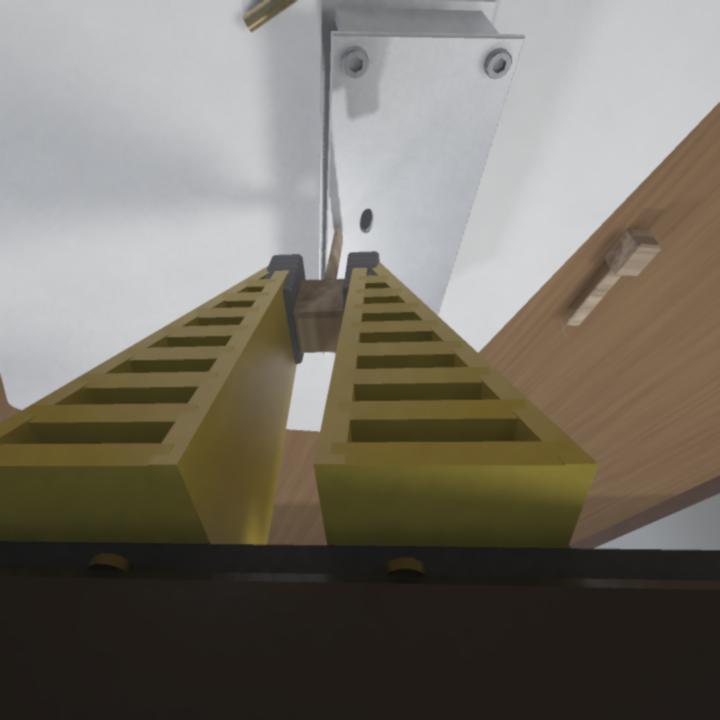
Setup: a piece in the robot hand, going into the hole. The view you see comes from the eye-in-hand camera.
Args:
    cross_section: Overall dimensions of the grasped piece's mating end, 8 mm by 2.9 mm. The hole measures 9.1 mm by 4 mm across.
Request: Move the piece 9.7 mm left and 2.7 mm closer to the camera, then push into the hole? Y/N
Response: No. That move goes the wrong way. Tilt the piece's back end 8° right and 19° farther from the camera, pivoting on its tip. Roll it 7° clockwise, as seen from its back end. Shift the piece 9.7 mm right and 2.7 mm closer to the camera. Then guide it straight in.
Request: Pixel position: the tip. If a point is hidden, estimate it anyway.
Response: (338, 237)
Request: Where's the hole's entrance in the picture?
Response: (366, 221)
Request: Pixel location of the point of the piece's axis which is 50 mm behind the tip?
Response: (322, 322)
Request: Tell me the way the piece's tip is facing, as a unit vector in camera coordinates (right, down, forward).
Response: [0.05, -0.60, 0.80]
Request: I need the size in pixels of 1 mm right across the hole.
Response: 3.2
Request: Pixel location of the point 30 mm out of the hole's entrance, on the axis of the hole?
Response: (383, 290)
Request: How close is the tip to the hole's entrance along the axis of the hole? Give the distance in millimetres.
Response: 1.2 mm
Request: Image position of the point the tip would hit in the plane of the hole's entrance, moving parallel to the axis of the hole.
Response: (338, 234)
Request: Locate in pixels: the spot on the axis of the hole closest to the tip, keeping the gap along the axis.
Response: (367, 223)
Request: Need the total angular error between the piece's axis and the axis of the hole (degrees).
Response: 20°
